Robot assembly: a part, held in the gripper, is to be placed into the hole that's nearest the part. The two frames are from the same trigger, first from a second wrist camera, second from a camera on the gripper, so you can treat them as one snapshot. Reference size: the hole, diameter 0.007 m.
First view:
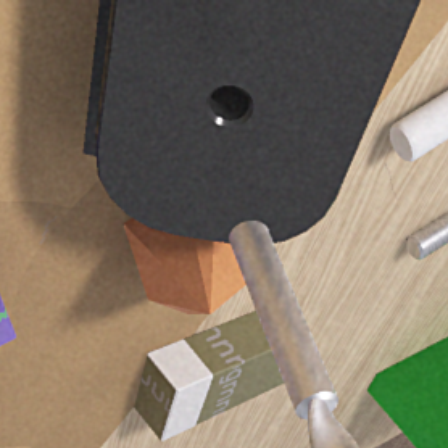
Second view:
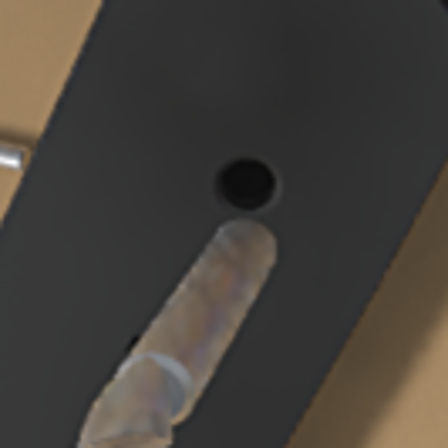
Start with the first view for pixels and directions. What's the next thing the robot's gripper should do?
Swing the part's tail end 11° to the left, pivoting on its leading end. Move the part 3.1 mm nearer to the camera. Then guide it straight in.
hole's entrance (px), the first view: (229, 106)
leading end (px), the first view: (247, 233)
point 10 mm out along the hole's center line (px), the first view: (235, 144)
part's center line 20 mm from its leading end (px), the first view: (283, 323)
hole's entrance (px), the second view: (248, 186)
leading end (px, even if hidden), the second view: (246, 247)
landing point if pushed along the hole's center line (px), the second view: (250, 163)
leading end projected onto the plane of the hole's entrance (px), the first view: (232, 121)
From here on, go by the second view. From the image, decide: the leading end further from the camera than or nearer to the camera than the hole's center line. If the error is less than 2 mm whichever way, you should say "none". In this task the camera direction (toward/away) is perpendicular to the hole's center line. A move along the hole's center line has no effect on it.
nearer
